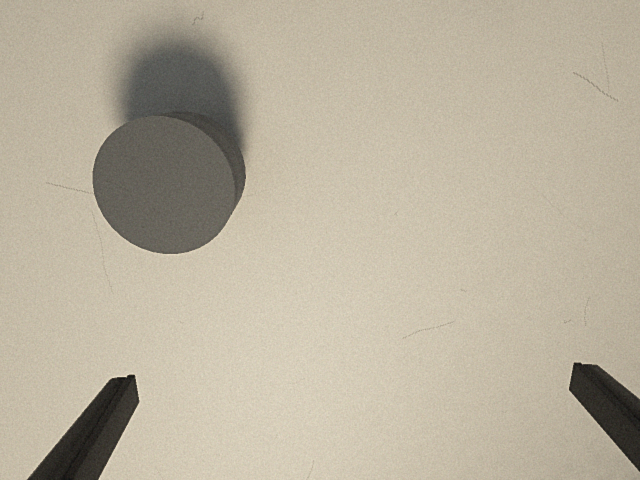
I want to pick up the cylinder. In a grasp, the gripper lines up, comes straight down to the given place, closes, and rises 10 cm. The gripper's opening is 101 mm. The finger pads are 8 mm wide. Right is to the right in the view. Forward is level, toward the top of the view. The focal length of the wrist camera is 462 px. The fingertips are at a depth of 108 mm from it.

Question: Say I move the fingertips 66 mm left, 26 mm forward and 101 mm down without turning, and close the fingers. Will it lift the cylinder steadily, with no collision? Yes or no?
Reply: Yes

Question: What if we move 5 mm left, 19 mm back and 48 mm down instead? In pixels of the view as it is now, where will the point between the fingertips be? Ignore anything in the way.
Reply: [327, 345]

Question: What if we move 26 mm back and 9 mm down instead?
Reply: [350, 442]

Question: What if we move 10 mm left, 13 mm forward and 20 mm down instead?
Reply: [310, 296]

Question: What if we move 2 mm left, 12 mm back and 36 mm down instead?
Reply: [337, 345]
